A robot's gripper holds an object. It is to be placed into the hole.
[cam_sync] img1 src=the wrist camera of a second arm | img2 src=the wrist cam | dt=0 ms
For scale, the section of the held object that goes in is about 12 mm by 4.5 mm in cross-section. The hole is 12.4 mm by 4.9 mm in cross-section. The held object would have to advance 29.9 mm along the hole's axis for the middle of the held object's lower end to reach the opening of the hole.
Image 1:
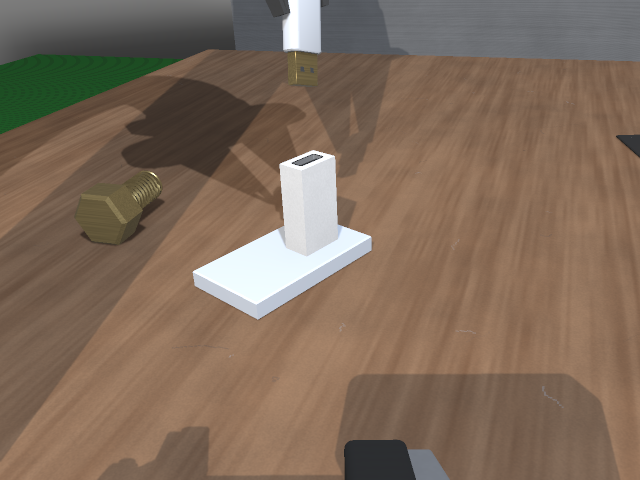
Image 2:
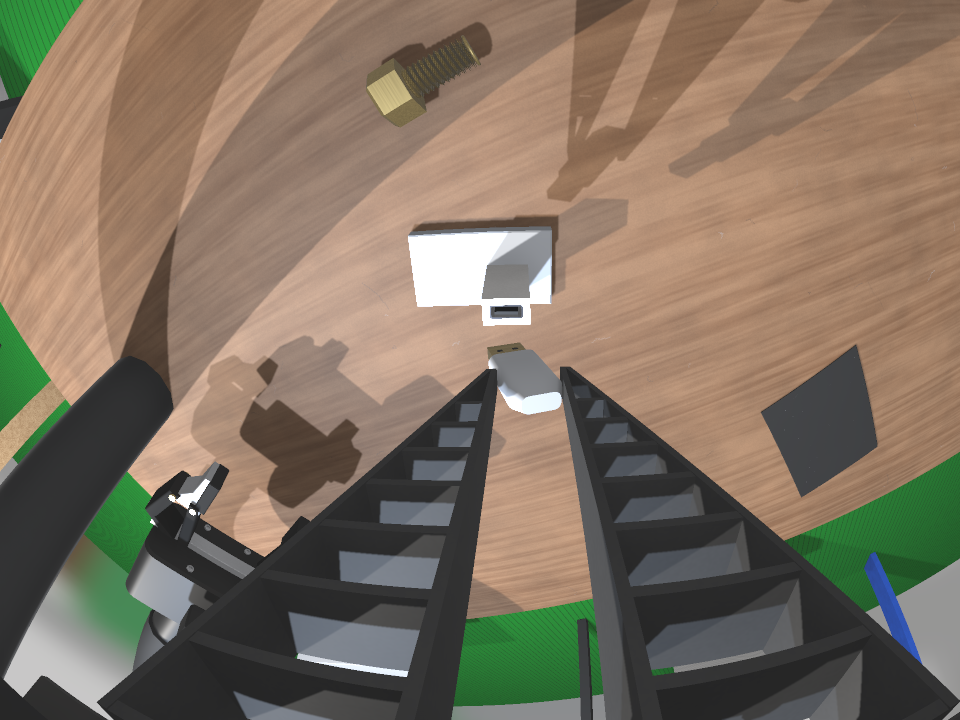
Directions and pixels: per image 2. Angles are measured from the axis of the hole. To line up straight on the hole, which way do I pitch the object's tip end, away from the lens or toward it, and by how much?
Toward the lens, 14°
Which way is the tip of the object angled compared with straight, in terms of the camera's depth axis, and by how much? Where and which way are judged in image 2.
Away from the camera, 14°
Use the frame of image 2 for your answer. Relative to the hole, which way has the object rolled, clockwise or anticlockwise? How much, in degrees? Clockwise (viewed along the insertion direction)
1° anticlockwise
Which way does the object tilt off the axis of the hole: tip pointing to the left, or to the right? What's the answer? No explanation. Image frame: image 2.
Left
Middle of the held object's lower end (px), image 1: [303, 85]
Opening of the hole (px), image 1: [307, 159]
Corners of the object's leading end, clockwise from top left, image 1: [287, 85], [296, 84], [318, 86], [309, 87]
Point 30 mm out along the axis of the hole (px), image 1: [303, 85]
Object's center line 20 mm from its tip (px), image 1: [302, 31]
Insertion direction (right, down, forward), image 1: [0.05, 0.88, 0.46]
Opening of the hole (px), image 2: [506, 311]
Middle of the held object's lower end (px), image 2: [504, 350]
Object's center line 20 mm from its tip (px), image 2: [518, 371]
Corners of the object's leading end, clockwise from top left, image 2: [486, 347], [520, 342], [520, 353], [488, 359]
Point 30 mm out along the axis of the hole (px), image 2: [504, 350]
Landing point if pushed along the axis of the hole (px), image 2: [506, 311]
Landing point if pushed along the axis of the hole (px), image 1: [307, 159]
